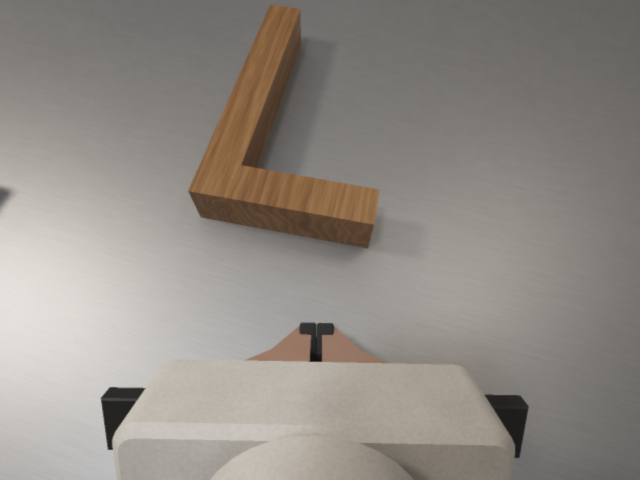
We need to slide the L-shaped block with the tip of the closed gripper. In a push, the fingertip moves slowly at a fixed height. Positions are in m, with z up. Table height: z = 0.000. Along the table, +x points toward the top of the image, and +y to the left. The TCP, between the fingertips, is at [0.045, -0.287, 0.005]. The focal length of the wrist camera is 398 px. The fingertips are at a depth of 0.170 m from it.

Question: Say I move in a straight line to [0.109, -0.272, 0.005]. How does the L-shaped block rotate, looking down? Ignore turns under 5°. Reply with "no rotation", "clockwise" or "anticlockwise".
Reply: no rotation

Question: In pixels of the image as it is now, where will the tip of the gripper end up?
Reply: [287, 207]

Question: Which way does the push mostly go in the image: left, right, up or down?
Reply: up

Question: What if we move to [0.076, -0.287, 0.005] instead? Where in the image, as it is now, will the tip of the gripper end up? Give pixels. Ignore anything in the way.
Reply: [316, 268]

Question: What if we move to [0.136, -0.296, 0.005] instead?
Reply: [334, 165]

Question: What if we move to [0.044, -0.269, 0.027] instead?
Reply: [269, 319]
